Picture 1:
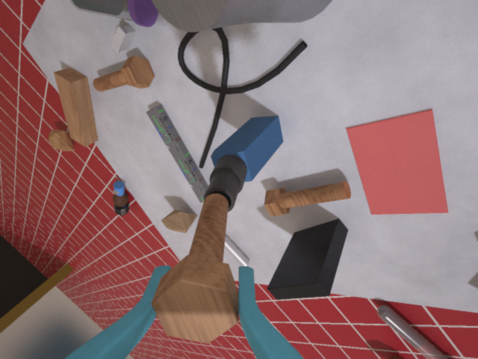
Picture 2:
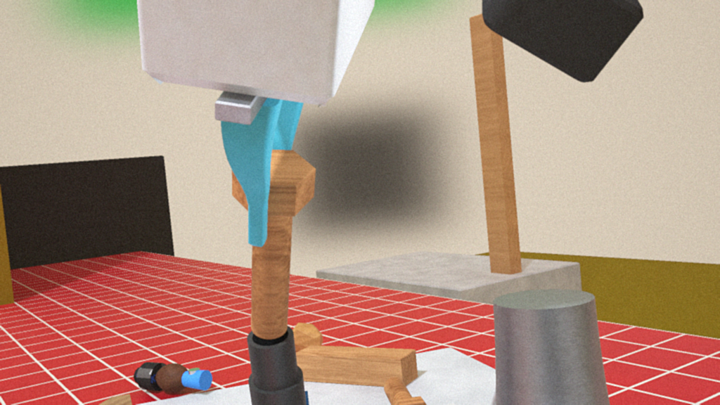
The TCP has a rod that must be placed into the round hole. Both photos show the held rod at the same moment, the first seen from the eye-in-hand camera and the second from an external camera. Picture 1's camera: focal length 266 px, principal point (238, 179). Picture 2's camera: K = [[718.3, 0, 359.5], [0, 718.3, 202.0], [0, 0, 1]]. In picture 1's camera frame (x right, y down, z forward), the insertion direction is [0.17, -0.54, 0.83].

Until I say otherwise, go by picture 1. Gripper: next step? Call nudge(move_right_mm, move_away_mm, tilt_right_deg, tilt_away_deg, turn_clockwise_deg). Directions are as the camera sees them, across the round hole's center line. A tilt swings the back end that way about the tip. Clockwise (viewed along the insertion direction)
nudge(1.0, -0.7, -5, 13, 0)
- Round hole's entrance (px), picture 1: (219, 200)
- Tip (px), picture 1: (215, 204)
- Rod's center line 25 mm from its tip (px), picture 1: (211, 227)
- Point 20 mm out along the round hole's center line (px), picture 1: (210, 222)
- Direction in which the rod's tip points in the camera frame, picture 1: [0.01, -0.38, 0.92]
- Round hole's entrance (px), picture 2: (270, 335)
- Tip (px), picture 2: (269, 326)
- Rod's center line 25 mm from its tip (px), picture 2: (270, 280)
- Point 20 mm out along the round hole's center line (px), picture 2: (264, 294)
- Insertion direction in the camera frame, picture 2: [0.06, 0.93, 0.37]
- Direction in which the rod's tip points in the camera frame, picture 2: [-0.09, 0.84, 0.54]
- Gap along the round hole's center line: 4 mm
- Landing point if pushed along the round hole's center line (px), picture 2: (270, 334)
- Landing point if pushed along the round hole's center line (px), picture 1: (217, 201)
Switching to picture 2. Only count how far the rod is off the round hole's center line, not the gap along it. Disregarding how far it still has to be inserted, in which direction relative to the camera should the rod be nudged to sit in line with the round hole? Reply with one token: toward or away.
toward
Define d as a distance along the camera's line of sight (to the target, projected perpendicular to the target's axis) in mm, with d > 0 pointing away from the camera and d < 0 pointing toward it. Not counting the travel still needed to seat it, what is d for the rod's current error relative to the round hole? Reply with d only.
1
